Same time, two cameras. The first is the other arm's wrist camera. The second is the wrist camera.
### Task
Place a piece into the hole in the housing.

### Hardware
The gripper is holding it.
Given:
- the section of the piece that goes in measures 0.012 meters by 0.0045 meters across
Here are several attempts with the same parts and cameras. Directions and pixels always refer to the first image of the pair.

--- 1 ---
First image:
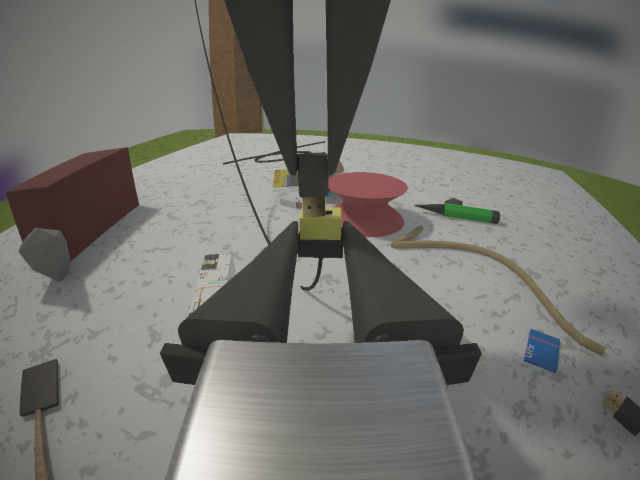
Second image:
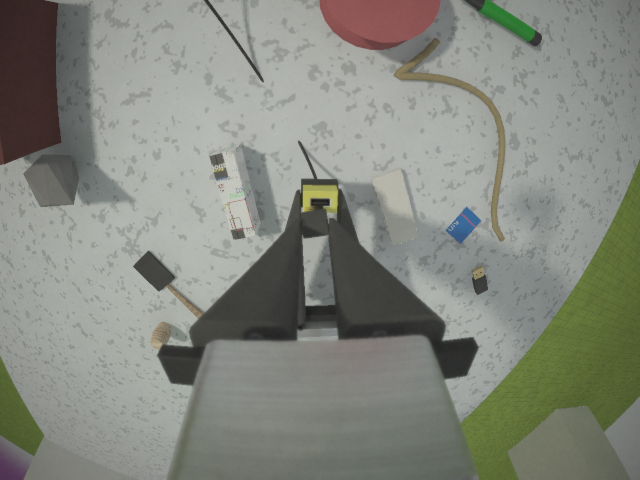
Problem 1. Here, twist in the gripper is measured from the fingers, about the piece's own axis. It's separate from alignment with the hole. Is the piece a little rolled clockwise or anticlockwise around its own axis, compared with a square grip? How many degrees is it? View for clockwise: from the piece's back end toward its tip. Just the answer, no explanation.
Anticlockwise, 7.9 degrees
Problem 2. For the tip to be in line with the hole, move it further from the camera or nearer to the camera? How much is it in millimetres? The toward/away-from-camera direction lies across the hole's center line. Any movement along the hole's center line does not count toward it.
Further, 4.3 mm
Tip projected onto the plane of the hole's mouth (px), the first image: (313, 215)
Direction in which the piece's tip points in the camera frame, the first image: [0.02, 0.87, 0.48]
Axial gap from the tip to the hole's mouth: 0.2 mm

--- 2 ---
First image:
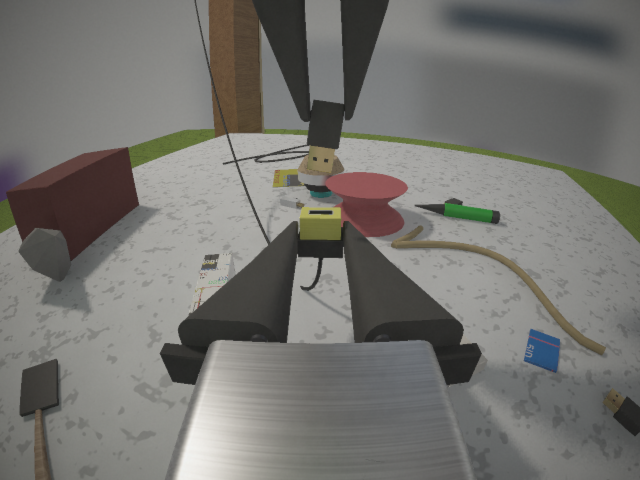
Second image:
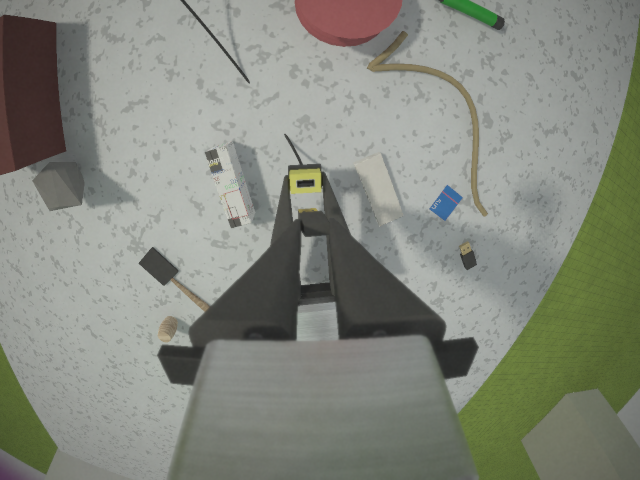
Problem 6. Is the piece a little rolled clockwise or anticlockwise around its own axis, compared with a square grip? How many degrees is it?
Anticlockwise, 0.4 degrees
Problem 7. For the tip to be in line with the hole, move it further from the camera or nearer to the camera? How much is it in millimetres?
Further, 11.2 mm
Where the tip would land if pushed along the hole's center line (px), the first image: (319, 221)
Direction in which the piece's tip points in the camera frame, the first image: [-0.14, 0.89, 0.44]
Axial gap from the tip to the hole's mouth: 27.4 mm
